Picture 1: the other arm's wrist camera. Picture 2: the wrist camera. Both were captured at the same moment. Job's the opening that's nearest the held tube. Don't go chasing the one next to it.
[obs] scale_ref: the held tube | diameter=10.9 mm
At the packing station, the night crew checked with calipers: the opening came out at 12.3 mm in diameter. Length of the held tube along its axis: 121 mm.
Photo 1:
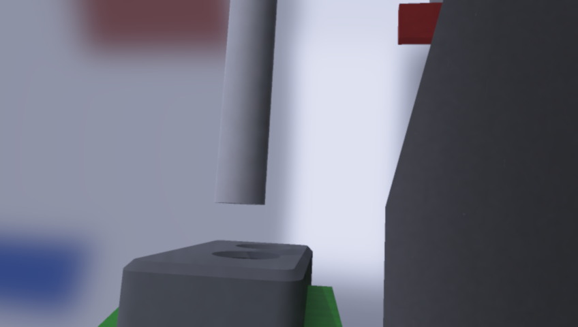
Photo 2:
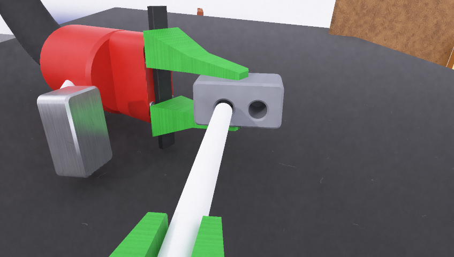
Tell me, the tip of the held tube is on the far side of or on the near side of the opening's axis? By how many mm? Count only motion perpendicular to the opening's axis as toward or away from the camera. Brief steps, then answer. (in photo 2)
Photo 2: leading end at (223, 111), opening at (224, 109)
Photo 1: leading end at (239, 203), opening at (247, 254)
Let g be the gap along the axis, d the offset away from photo 2's camera, and s the offset to the right in photo 2
s ≈ 0.0 mm
In photo 2 it looks 1.3 mm out along the axis: 0.36 g + 0.93 d = 1.3
In photo 1 it looks 10.7 mm out along the axis: 0.99 g - 0.05 d + 0.09 s = 10.7
Solving: g = 10.7 mm, d = -2.7 mm
Answer: Near side, 2.7 mm
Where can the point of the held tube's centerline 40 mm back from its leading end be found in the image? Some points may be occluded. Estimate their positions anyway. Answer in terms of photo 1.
(252, 30)
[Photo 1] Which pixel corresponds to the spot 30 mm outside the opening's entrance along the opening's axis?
(256, 116)
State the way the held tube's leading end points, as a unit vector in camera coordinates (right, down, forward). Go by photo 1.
[-0.05, 0.99, -0.15]
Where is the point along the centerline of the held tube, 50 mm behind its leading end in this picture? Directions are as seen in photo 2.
(212, 148)
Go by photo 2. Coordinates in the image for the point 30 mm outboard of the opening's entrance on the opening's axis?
(218, 127)
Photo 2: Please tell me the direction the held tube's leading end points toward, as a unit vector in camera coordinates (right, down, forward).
[0.08, -0.38, 0.92]
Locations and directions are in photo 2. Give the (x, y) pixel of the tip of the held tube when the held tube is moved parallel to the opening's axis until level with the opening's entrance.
(225, 105)
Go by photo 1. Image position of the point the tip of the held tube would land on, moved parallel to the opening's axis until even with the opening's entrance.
(236, 253)
